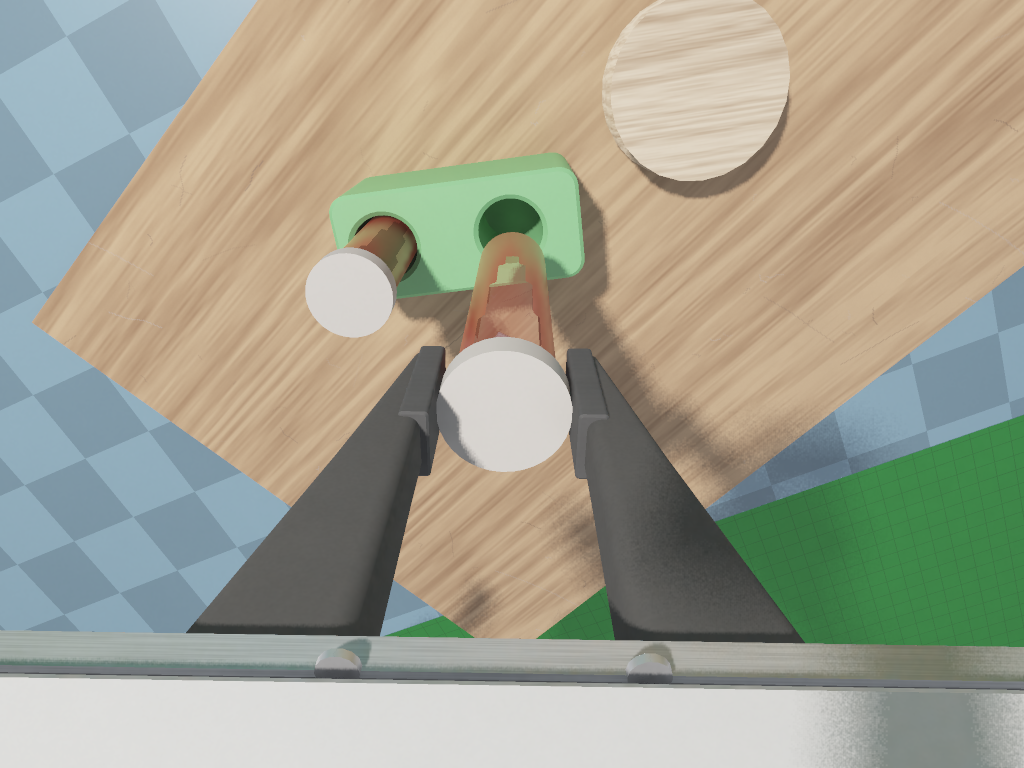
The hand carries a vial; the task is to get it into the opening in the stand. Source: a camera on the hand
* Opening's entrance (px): [510, 232]
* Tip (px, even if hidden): [512, 263]
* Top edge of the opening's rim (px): [510, 199]
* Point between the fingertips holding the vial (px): [505, 374]
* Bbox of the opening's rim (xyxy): [478, 199, 543, 264]
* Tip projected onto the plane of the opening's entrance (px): [512, 242]

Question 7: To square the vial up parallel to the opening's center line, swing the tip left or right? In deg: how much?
1° left

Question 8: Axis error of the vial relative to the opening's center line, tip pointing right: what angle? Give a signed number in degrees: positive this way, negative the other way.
1

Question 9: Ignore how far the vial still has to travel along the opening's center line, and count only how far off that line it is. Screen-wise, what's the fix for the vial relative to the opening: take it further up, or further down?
Take it further up on the screen.

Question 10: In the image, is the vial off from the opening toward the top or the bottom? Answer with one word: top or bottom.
bottom
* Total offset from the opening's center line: 4.7 mm
